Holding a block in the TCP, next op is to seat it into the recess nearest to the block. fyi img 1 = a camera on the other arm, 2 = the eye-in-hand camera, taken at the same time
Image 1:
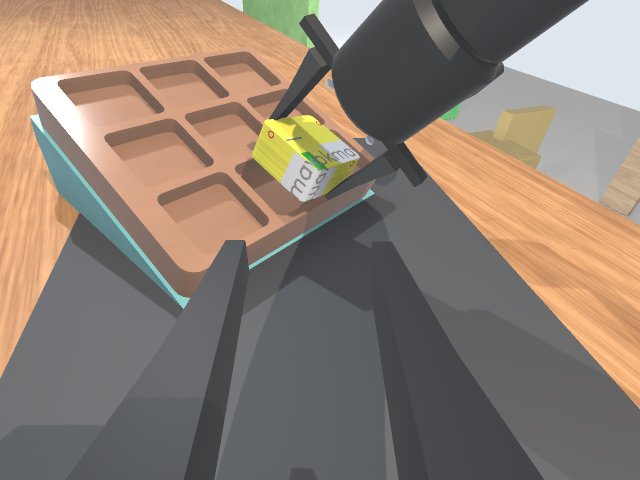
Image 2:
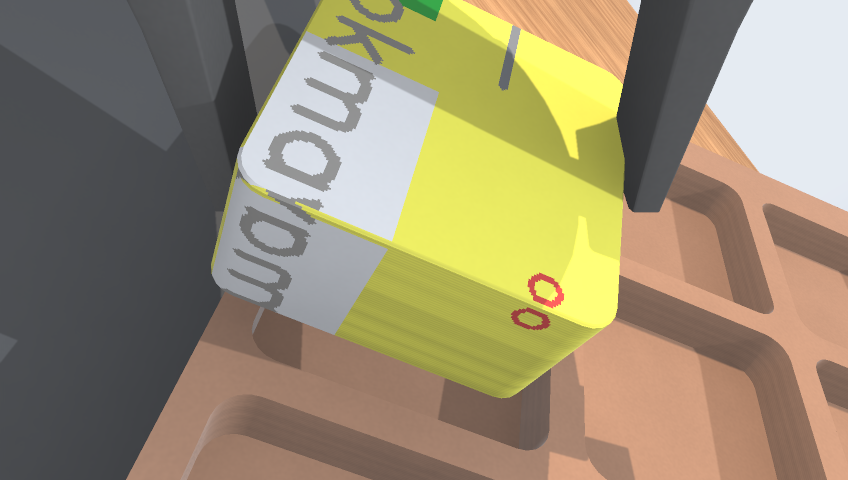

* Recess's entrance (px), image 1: (282, 179)
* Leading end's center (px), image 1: (298, 171)
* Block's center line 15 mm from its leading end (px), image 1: (307, 153)
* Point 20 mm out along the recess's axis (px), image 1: (290, 158)
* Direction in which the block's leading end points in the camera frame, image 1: [-0.41, 0.67, 0.62]
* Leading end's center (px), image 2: (405, 219)
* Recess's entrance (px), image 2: (425, 289)
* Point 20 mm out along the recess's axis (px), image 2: (468, 214)
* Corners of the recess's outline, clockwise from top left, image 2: (329, 156), (554, 248), (548, 460), (241, 348)
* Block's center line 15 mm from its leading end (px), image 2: (439, 165)
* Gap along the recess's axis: 15 mm
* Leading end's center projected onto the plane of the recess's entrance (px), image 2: (377, 277)
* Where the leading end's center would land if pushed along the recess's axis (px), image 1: (292, 187)
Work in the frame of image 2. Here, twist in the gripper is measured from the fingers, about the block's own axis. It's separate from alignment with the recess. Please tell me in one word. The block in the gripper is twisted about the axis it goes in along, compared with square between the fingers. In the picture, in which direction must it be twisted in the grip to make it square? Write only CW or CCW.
CCW
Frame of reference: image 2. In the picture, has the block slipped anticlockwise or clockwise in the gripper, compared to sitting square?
clockwise
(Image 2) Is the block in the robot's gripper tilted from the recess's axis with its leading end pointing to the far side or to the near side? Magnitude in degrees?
10 degrees to the far side
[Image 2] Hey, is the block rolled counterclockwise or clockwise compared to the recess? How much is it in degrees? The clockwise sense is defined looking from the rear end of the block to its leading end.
1 degree counterclockwise
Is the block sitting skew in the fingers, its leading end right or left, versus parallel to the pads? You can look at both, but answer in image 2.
Left
